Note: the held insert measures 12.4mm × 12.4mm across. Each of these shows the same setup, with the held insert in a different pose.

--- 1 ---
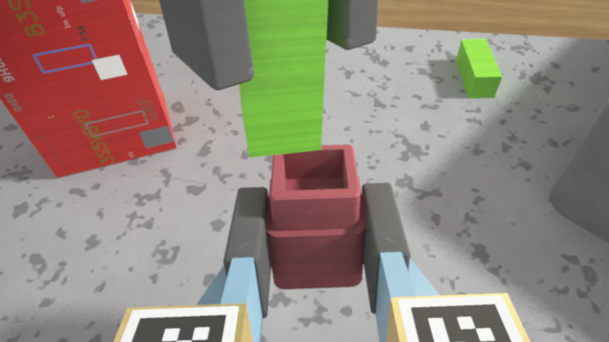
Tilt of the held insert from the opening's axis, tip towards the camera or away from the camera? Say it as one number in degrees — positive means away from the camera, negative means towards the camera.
+3
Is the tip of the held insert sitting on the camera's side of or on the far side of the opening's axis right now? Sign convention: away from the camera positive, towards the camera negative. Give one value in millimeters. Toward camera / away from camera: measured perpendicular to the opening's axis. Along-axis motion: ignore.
-1.6
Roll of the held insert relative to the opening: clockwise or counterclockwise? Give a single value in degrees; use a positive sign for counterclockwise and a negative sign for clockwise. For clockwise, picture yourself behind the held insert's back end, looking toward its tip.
+11
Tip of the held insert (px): [280, 132]
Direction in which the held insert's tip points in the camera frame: [-0.04, 0.71, 0.70]

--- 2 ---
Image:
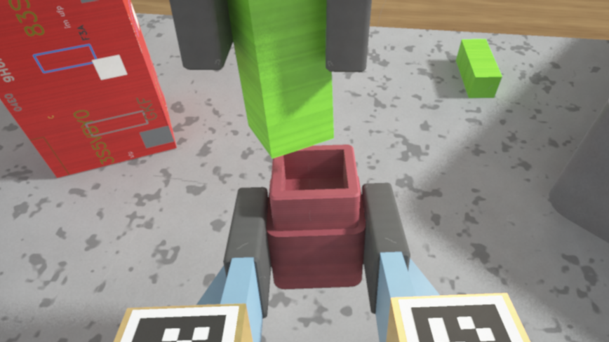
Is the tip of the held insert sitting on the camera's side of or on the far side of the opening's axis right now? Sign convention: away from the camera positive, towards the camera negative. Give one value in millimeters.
+1.9
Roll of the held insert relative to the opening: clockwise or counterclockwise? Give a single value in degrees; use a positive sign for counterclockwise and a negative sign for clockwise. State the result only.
+25
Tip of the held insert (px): [290, 131]
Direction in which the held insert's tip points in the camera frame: [0.04, 0.75, 0.66]

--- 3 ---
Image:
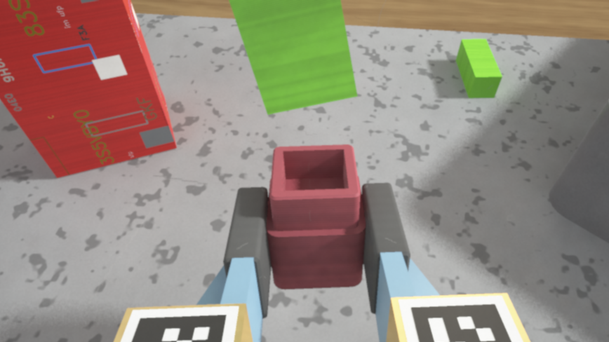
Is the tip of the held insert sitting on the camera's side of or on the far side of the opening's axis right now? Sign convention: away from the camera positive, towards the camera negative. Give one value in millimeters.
-10.9
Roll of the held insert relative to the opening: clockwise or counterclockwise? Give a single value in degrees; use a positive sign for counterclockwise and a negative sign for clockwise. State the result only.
0
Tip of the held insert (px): [311, 84]
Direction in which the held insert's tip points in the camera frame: [0.20, 0.73, 0.65]

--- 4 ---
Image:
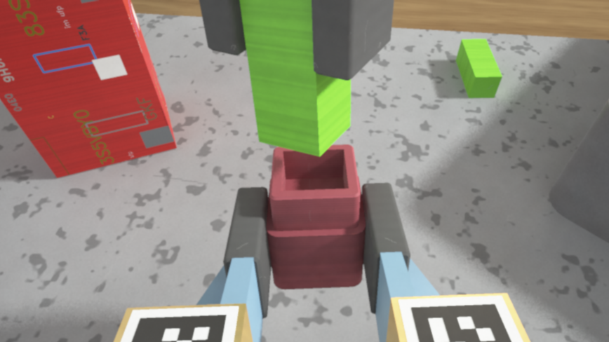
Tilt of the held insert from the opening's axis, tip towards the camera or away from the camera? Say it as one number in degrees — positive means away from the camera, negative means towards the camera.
-6
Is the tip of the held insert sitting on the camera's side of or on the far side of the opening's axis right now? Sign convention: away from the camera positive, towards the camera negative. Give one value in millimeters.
-0.8
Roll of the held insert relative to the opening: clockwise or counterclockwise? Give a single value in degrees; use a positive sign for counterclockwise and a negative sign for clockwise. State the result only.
-30
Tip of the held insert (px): [305, 133]
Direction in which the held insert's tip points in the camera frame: [0.03, 0.81, 0.59]

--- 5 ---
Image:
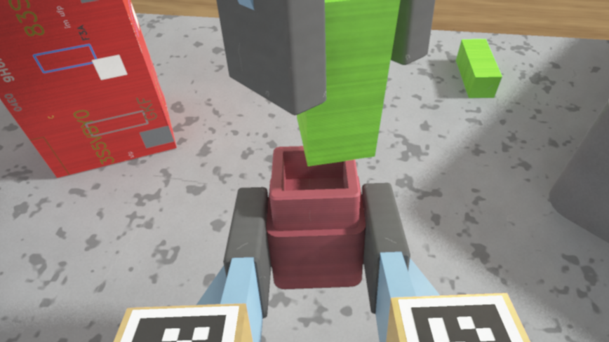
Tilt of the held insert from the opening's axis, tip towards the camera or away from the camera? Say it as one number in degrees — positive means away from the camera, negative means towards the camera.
+12
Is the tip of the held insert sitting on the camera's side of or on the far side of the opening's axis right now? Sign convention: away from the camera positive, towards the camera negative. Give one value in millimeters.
+0.1
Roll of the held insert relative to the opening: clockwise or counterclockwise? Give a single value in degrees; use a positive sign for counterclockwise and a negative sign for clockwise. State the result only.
+9
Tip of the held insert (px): [334, 136]
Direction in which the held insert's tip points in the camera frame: [-0.02, 0.59, 0.80]

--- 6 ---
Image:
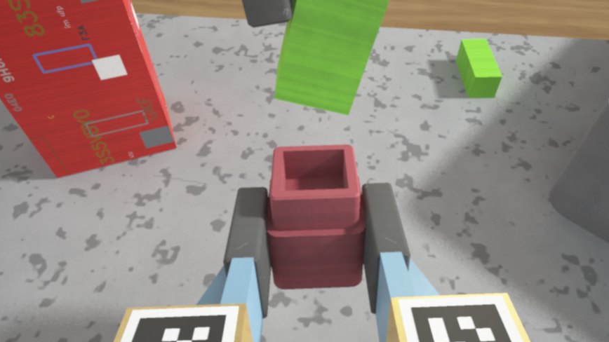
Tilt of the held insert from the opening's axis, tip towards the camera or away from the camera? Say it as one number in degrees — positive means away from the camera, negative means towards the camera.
0
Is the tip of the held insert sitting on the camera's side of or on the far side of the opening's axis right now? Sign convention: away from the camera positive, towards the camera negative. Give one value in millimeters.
-0.1
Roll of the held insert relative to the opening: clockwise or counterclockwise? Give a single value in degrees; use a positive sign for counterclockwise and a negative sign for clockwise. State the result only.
0
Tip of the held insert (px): [311, 89]
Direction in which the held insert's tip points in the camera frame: [-0.27, 0.73, 0.63]

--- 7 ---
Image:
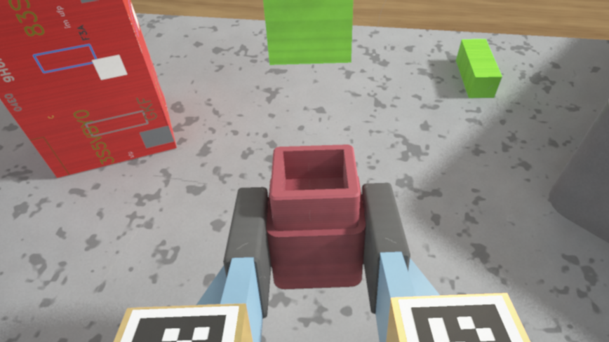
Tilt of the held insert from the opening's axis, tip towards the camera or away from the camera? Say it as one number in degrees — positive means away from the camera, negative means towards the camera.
0
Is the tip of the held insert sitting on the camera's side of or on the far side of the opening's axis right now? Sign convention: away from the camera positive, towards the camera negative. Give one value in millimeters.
0.0
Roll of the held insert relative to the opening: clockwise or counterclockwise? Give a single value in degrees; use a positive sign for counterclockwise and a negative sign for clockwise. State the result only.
0
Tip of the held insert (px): [309, 47]
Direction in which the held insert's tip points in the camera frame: [0.01, 0.75, 0.66]

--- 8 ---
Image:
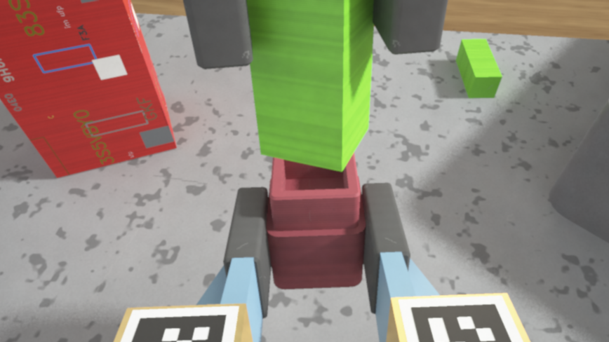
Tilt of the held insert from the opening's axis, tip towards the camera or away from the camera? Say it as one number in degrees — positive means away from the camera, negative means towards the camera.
-3
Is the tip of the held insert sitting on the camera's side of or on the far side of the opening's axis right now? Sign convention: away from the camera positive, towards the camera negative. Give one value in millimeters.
-14.4
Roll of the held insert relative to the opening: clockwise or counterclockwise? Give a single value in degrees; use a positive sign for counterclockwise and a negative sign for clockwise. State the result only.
-23
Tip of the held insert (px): [316, 140]
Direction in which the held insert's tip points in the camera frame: [0.01, 0.78, 0.63]
